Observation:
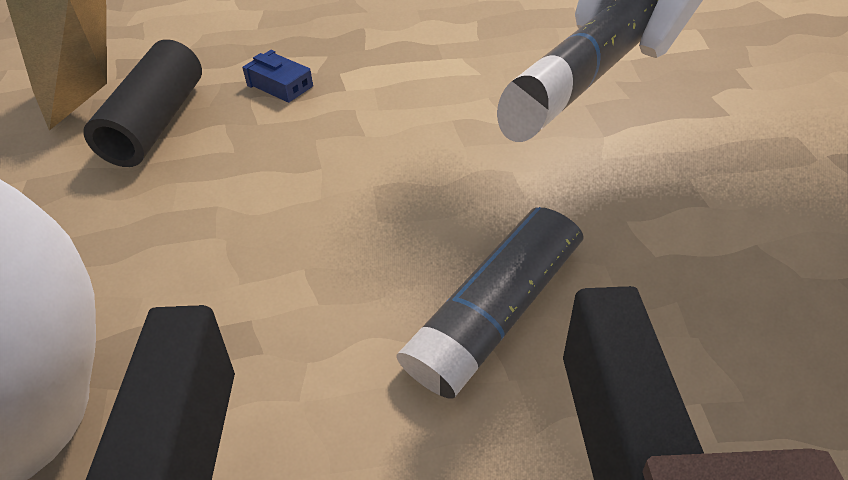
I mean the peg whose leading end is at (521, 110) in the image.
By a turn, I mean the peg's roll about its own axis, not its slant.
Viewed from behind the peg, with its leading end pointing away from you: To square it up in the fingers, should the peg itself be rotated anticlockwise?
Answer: no
